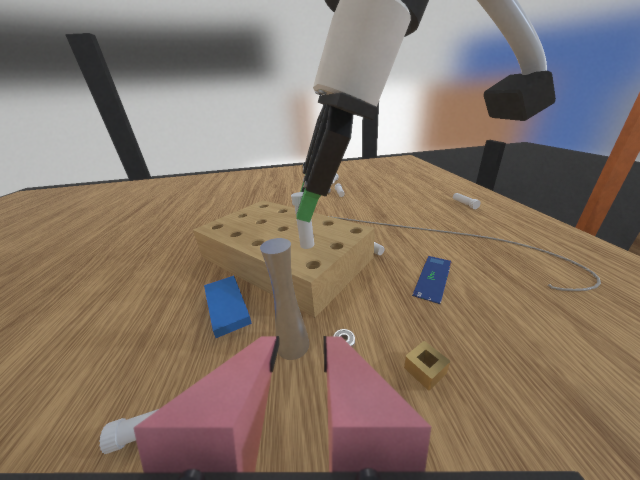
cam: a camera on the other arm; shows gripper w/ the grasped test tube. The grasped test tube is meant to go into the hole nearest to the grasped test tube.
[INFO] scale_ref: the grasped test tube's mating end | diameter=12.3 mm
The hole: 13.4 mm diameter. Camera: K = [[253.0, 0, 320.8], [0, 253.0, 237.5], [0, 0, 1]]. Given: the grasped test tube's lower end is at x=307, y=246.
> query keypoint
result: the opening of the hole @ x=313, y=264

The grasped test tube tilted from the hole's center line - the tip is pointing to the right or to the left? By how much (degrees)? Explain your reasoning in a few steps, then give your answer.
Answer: Tip at x=307, y=246
30 mm back along its center line: x=303, y=213
If it were straight, that would be at x=304, y=214
The difference has a component of 1.0 px to the left
At about 1.22 px/mm, that's 1.0 / 1.22 = 0.8 mm
Its tail end leans asin(0.8 / 30) = 2° that way, so its tip points to the right
=> 2 degrees right

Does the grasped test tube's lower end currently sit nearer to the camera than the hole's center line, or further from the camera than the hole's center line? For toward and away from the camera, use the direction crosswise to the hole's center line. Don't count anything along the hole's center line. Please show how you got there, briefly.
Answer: Tip at x=307, y=246, hole at x=313, y=264
Gap along the axis ≈ 21.9 mm
Pushed straight in, it lands at x=309, y=266
Its miss has a component of 2.3 px nearer to the camera
Scale that way ≈ 0.63 px/mm
Offset = 2.3 / 0.63 = 3.7 mm
=> Nearer

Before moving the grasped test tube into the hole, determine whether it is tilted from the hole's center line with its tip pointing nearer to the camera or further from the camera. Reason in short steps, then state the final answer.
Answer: If it were straight, the grasped test tube would be seen about 59° from end-on
It's seen about 66° from end-on
Its tail end leans 66 - 59 = 7° further from the camera, so its tip points nearer to the camera
=> Nearer
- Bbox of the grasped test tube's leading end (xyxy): [301, 243, 313, 248]
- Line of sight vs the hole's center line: 55 degrees
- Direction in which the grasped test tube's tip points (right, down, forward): [0.10, 0.91, 0.39]
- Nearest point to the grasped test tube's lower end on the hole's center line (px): x=311, y=243
